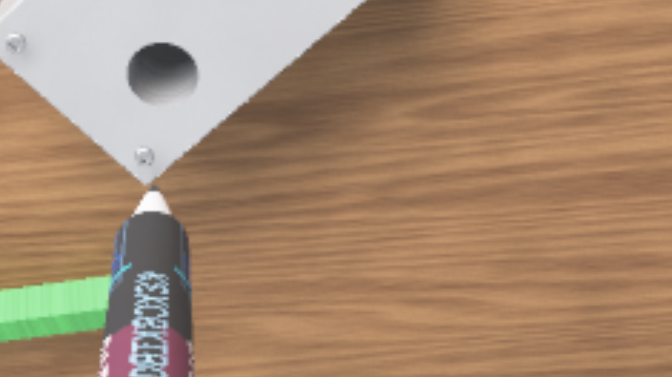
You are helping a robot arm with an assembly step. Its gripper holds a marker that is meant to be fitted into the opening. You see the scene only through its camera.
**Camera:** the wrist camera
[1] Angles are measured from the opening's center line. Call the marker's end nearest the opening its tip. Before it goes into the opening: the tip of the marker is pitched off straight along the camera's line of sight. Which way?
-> Away from the lens

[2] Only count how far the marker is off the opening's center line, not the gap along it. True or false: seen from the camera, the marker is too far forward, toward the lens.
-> False

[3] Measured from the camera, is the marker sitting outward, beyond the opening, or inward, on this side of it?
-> Outward

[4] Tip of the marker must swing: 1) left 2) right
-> 2
